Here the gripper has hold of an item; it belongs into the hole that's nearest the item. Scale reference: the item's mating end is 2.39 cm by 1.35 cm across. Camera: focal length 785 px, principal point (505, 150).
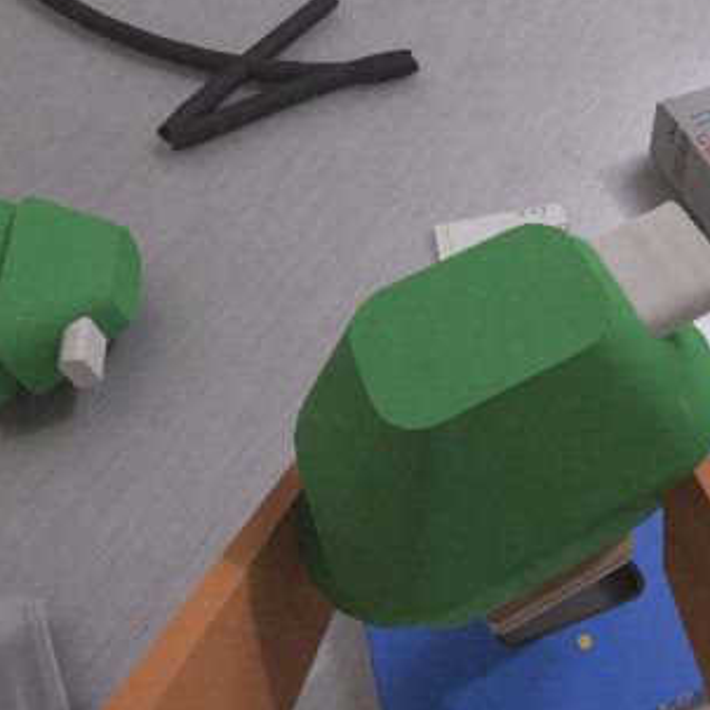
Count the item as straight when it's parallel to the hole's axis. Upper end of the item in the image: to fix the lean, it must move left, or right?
right
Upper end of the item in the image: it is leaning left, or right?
left
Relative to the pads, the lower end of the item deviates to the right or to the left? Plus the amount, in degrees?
Right, 5 degrees
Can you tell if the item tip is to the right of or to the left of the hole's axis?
Left
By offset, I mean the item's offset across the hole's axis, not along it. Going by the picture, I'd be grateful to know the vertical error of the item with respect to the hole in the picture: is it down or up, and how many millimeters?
Down, 1.1 mm
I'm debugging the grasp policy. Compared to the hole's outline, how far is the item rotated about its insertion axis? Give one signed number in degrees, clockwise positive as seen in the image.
-6°
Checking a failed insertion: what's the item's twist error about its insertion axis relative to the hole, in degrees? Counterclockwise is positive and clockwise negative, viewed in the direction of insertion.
6°
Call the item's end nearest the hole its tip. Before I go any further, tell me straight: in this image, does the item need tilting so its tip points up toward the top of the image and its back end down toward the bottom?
No
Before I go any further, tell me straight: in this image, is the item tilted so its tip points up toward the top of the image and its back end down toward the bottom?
Yes
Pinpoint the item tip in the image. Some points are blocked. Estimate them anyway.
(547, 554)
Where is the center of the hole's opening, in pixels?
(559, 572)
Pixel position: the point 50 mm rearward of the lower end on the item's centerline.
(512, 435)
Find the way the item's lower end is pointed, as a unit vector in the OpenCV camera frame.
[0.11, 0.64, 0.76]
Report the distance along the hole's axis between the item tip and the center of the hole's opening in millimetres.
Can't tell exactly when looking along the axis: roughly 3 to 19 mm. A side view would settle it.
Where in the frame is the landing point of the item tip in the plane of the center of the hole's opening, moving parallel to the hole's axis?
(545, 579)
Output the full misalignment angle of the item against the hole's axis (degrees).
6 degrees
